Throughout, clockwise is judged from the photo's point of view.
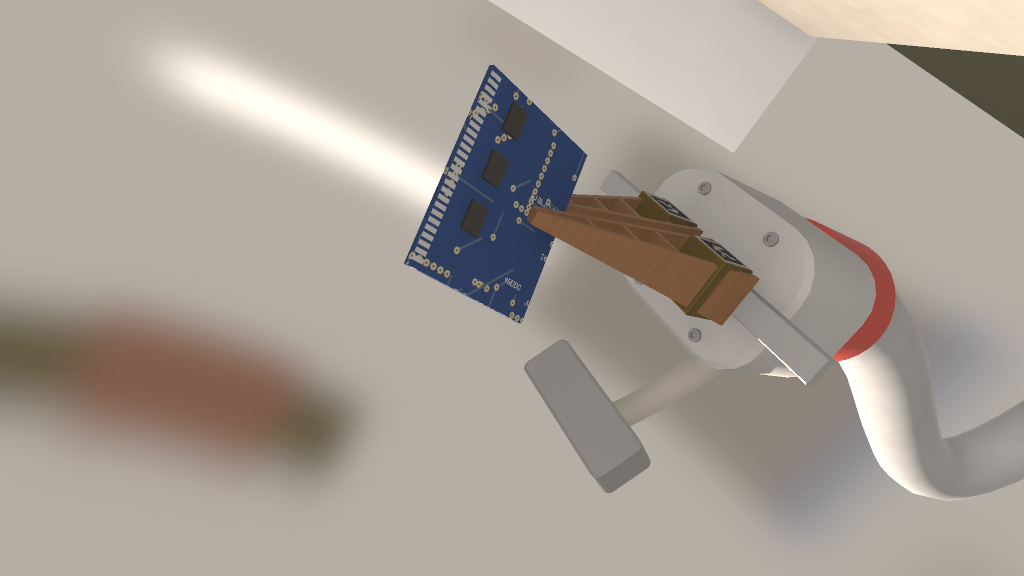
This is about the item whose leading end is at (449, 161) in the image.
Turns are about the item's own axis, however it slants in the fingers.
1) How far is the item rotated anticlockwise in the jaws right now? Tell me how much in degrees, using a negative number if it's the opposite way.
+30
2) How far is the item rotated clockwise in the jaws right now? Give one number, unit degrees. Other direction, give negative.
-30
